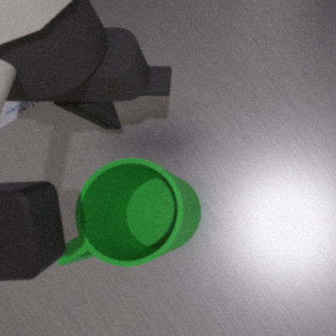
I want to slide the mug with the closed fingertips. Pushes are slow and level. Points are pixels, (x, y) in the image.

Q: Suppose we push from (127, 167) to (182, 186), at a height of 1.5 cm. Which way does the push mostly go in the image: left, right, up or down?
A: right

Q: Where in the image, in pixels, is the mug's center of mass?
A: (144, 216)

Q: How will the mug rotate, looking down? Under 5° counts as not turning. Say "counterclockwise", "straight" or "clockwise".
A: clockwise
